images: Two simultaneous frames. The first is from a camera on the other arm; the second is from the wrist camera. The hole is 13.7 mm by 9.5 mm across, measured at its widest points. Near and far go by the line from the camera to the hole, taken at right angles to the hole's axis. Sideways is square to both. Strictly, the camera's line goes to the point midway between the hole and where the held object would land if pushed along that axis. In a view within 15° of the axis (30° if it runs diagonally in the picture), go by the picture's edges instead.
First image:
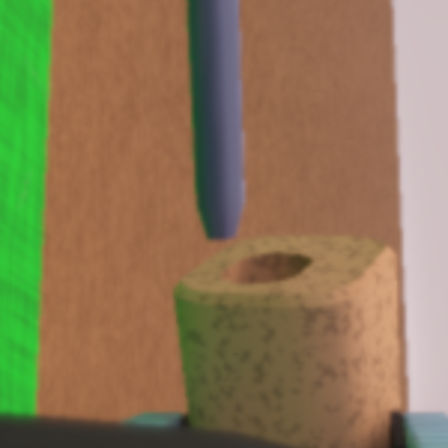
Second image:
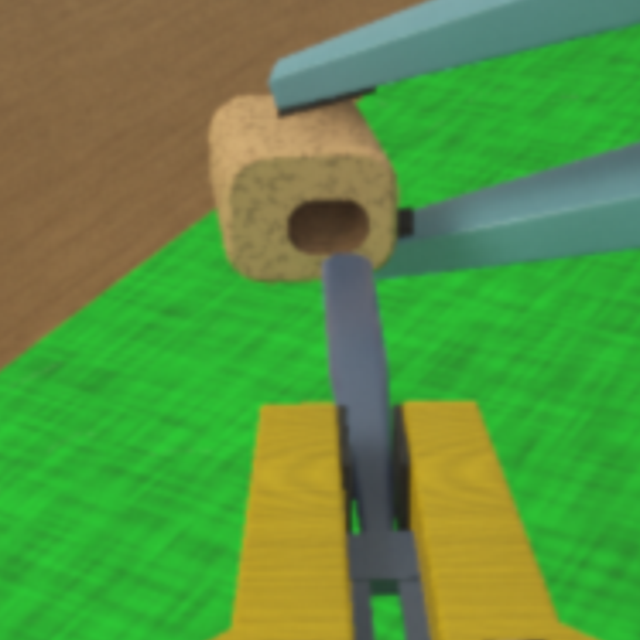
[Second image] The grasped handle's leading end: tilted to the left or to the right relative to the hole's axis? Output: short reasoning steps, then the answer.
Leading end at (346, 260)
50 mm back along its center line: (359, 379)
If it were straight, that would be at (397, 385)
The difference has a component of 32.6 px to the left
At about 7.56 px/mm, that's 32.6 / 7.56 = 4.3 mm
Its back end leans asin(4.3 / 50) = 5° that way, so its leading end points to the right
=> Right
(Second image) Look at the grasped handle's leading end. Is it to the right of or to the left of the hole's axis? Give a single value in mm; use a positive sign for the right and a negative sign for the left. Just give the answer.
0.7
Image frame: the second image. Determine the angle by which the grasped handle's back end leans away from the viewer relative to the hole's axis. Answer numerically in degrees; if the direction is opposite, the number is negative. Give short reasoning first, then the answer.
If it were straight, the grasped handle would be seen about 21° from end-on
It's seen about 18° from end-on
Its back end leans 21 - 18 = 3° toward the viewer, so its leading end points away from the viewer
=> -3
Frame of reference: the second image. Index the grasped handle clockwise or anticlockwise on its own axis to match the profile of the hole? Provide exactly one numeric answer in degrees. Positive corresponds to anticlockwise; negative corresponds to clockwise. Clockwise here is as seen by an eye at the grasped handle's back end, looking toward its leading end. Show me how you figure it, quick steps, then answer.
Across its leading end, its midline runs from (331, 260) to (361, 259)
Matched to the hole, that would run from (331, 260) to (361, 259)
So it's rolled about 0°
=> 0
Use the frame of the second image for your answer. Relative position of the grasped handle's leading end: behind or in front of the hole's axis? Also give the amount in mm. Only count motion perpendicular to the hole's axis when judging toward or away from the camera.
4.9 mm behind
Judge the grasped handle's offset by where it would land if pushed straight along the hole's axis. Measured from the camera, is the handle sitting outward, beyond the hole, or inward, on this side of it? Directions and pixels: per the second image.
Outward
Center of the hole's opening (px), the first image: (267, 267)
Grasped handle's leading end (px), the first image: (221, 237)
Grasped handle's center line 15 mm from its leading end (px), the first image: (216, 99)
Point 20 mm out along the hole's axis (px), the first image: (252, 87)
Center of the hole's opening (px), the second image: (328, 227)
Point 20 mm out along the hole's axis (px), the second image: (345, 268)
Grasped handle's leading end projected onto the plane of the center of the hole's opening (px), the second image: (343, 251)
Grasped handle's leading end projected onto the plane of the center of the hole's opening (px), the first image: (225, 272)
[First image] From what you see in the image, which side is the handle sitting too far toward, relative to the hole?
The left
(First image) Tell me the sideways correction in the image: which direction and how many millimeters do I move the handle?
Right, 4.9 mm
